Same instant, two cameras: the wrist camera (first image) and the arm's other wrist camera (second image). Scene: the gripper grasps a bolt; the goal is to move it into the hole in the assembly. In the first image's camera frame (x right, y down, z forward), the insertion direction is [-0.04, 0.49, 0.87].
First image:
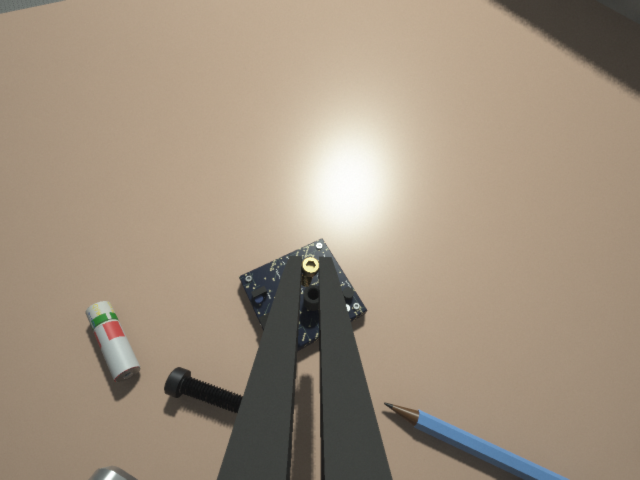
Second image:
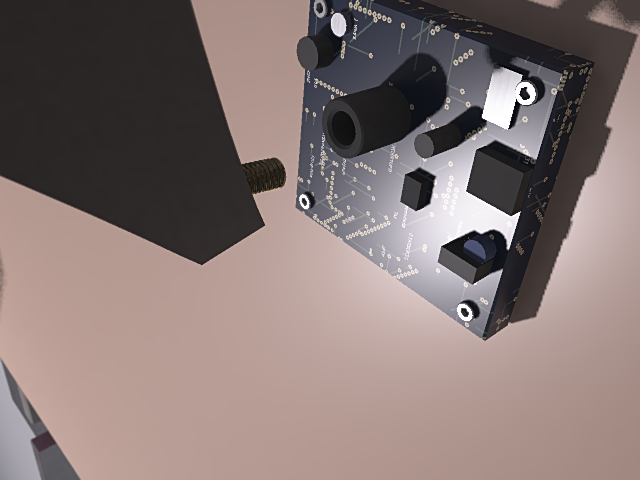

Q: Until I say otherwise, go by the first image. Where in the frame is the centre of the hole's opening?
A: (313, 294)

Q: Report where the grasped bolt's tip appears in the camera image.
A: (305, 282)

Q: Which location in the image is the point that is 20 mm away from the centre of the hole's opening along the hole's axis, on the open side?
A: (314, 281)

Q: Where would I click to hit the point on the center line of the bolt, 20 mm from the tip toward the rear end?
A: (309, 267)

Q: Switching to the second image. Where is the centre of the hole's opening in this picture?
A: (341, 129)

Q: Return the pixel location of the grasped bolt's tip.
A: (278, 173)

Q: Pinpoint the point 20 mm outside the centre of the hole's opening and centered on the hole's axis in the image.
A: (262, 154)

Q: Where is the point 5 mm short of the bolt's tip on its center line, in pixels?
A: (254, 177)

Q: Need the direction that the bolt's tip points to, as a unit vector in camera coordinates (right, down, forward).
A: [0.80, -0.23, 0.55]

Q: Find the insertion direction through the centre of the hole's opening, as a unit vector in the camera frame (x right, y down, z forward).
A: [0.74, -0.33, 0.58]

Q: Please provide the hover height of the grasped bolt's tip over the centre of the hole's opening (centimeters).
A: 1.95 cm

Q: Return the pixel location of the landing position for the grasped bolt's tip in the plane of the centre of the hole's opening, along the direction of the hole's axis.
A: (354, 146)

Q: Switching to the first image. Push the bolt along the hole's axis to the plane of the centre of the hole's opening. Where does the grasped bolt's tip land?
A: (305, 294)

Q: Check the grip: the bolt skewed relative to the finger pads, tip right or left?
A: left

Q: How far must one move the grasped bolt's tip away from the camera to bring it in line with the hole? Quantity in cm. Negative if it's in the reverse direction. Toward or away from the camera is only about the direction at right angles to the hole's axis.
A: 0.01

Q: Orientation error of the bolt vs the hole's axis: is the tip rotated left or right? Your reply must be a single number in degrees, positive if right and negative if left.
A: -6

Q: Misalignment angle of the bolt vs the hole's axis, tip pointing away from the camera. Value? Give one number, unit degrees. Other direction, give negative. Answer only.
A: 0

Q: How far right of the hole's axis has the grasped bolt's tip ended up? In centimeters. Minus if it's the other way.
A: -0.47

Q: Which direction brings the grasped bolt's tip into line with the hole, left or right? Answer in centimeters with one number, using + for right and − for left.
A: 0.47
